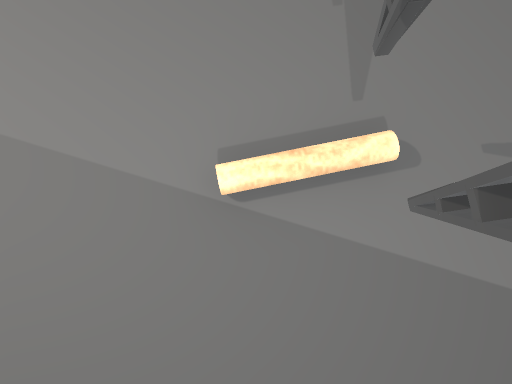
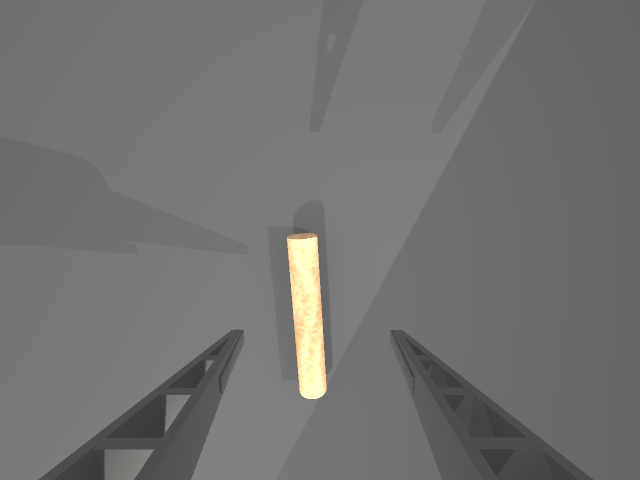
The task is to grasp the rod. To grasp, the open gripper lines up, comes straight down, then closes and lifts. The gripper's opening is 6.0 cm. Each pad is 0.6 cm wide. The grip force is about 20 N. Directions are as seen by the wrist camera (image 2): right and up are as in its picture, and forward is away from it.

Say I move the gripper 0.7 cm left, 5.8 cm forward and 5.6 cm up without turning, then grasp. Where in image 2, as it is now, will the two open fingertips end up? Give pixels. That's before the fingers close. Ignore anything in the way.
[256, 212] and [356, 212]

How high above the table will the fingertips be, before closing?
0.8 cm

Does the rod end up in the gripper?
No
